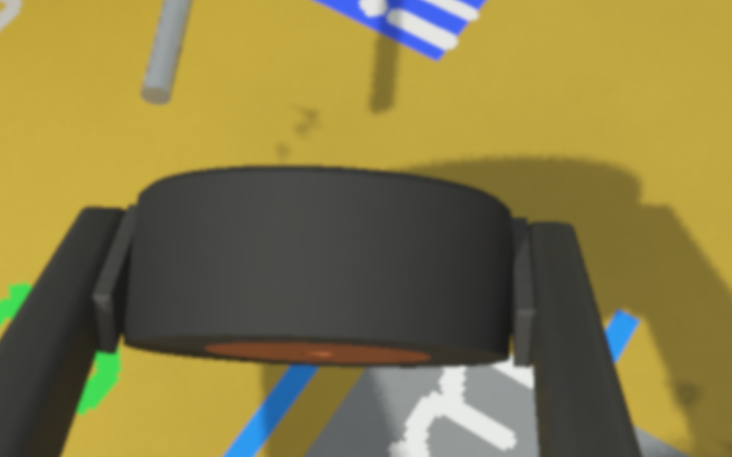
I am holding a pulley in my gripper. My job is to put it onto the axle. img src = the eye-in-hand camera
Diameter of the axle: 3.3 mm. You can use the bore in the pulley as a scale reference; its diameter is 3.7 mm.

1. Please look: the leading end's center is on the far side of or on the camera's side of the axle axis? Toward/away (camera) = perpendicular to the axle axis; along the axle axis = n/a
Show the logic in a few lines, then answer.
Leading end at (326, 203), axle at (155, 95)
Gap along the axis ≈ 7.2 mm
Pushed straight on, it lands at (333, 148)
Its miss has a component of 21.7 px away from the camera
Scale that way ≈ 5.27 px/mm
Offset = 21.7 / 5.27 = 4.1 mm
Answer: far side

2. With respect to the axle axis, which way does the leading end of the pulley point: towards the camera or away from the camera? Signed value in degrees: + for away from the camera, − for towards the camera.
-21

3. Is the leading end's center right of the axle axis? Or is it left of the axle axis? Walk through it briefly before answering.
Leading end at (326, 203), axle at (155, 95)
Gap along the axis ≈ 7.2 mm
Pushed straight on, it lands at (333, 148)
Its miss has a component of 184.6 px right
Scale that way ≈ 9.24 px/mm
Offset = 184.6 / 9.24 = 20.0 mm
Answer: right

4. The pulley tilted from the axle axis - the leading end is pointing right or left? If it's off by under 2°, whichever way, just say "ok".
left

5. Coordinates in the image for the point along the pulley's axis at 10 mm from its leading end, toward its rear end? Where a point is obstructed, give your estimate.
(321, 297)

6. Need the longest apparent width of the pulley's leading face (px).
373

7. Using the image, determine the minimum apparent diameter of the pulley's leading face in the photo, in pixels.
70

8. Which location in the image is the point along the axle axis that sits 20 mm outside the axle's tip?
(116, 259)

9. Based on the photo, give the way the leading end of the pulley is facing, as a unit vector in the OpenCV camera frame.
[0.03, -0.95, 0.30]

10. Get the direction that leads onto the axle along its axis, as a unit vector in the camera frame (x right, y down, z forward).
[0.06, -0.77, 0.63]

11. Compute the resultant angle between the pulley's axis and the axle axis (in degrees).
22
